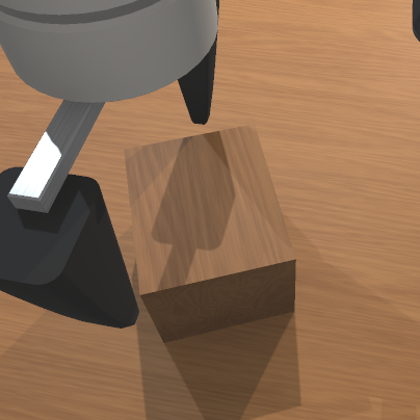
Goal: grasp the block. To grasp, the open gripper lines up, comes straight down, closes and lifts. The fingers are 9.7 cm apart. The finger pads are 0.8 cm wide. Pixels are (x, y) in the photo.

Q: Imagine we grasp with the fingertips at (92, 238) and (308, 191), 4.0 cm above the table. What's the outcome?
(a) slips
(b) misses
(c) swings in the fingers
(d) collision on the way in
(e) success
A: e
